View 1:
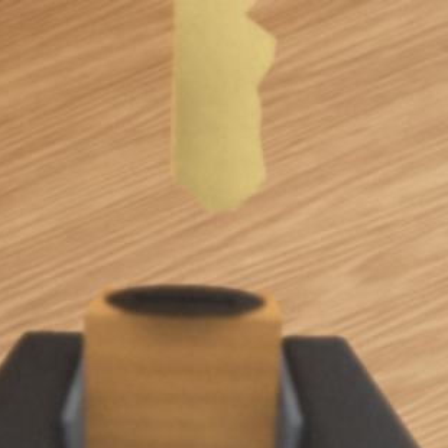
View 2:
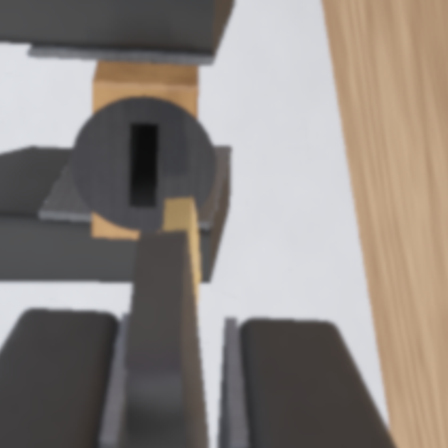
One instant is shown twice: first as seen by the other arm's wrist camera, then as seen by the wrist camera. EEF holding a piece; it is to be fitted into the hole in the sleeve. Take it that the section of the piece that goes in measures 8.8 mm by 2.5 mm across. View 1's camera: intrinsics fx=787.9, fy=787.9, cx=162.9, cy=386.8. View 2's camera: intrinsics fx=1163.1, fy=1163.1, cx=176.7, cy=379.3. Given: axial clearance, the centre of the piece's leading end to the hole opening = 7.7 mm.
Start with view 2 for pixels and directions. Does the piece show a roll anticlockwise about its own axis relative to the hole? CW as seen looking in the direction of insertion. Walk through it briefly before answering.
Across its tip, its midline runs from (171, 227) to (196, 225)
Matched to the hole, that would run from (171, 226) to (197, 227)
So it's rolled about 8° anticlockwise
So: Yes
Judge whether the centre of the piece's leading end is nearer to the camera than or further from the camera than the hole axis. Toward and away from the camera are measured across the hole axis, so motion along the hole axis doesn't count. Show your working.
View 2: tip at (184, 226), hole at (143, 166)
View 1: tip at (218, 209), hole at (185, 300)
Let g be the gap along the axis, d the offset away from view 2's camera, and s the offset to the right in view 2
s ≈ 4.5 mm
In view 2 it looks 5.3 mm out along the axis: 0.4 g + 0.91 d - 0.04 s = 5.3
In view 1 it looks 8.4 mm out along the axis: 0.98 g - 0.02 d + 0.2 s = 8.4
Solving: g = 7.7 mm, d = 2.6 mm
So: Further
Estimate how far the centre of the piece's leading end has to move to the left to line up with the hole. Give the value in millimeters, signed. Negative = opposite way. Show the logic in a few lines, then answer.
Tip at (184, 226), hole at (143, 166)
Gap along the axis ≈ 7.7 mm
Pushed straight in, it lands at (185, 193)
Its miss has a component of 43.9 px to the right
Scale that way ≈ 9.85 px/mm
Offset = 43.9 / 9.85 = 4.5 mm
So: 4.5
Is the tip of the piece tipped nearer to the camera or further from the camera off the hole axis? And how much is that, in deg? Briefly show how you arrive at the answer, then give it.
If it were straight, the piece would be seen about 26° from end-on
It's seen about 26° from end-on
Its rear end leans 26 - 26 = 0°
So: 0°
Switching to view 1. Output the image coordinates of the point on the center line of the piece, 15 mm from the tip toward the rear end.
(225, 33)
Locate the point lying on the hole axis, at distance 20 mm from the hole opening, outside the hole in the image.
(190, 62)
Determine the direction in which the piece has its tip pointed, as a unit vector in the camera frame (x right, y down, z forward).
[-0.02, 0.95, 0.31]
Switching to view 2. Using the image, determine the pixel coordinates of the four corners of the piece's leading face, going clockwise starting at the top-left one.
(169, 215), (195, 213), (198, 238), (172, 240)
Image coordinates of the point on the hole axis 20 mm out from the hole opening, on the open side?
(132, 259)
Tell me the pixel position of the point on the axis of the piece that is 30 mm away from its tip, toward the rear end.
(176, 405)
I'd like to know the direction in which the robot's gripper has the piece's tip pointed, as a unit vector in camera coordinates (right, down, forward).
[0.02, -0.56, 0.83]
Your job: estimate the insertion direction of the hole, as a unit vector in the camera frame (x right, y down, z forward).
[0.02, -0.56, 0.83]
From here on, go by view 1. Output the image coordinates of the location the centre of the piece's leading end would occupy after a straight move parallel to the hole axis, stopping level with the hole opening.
(215, 291)
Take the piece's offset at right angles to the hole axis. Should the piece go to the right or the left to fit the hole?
It should go to the left.
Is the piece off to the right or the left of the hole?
It's off to the right.
